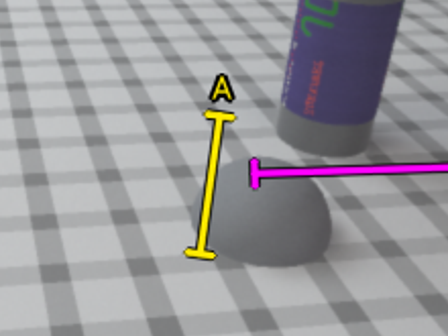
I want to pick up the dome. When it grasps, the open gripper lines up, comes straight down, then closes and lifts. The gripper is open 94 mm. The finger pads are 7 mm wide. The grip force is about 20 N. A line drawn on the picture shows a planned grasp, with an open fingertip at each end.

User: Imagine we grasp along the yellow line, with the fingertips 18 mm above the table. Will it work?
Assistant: No.
